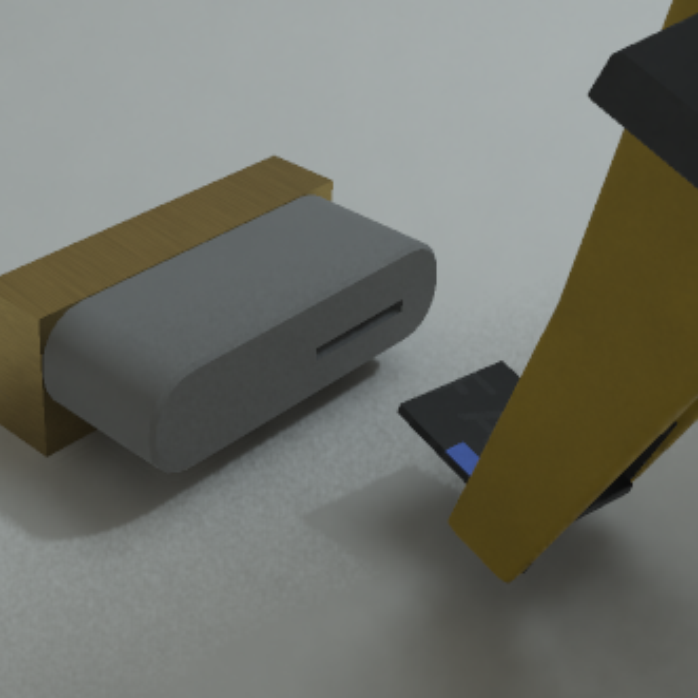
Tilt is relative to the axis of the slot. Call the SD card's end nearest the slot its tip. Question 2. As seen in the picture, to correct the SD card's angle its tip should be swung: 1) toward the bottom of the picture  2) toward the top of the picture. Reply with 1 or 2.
1

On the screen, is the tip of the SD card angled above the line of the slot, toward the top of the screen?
Yes

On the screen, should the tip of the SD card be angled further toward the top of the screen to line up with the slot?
No

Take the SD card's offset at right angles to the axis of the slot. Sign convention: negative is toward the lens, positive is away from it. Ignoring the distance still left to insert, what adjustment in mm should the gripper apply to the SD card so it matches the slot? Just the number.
7.0

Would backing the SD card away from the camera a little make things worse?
No
